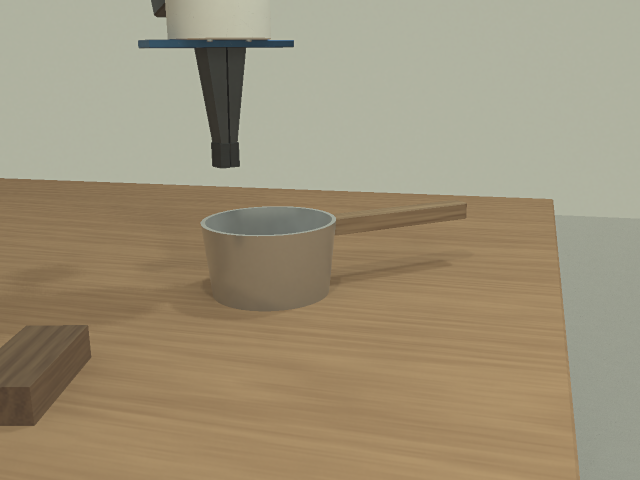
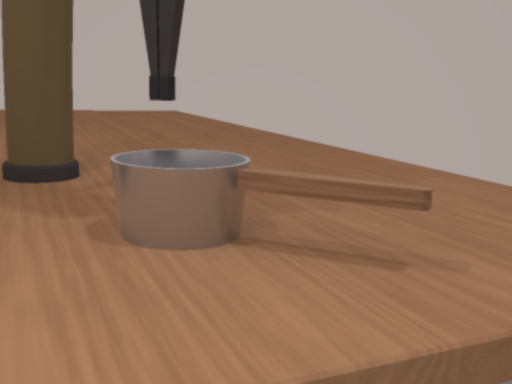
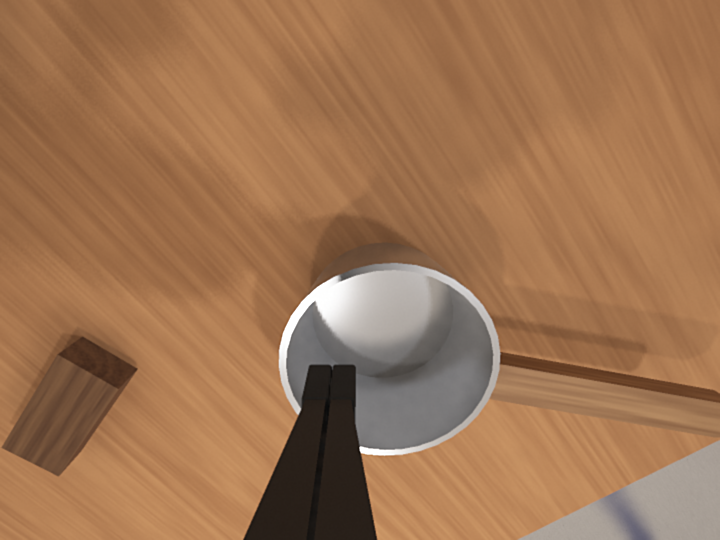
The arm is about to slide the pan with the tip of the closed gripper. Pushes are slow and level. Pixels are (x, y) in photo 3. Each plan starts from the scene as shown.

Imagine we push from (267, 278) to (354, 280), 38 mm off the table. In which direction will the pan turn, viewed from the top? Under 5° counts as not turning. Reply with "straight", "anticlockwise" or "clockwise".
clockwise

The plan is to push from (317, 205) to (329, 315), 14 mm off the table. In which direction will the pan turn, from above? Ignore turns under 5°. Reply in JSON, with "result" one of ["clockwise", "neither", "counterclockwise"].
{"result": "counterclockwise"}

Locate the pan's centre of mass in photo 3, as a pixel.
(403, 337)

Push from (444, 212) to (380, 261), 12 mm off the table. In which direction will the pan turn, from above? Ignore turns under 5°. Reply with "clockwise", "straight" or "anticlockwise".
anticlockwise
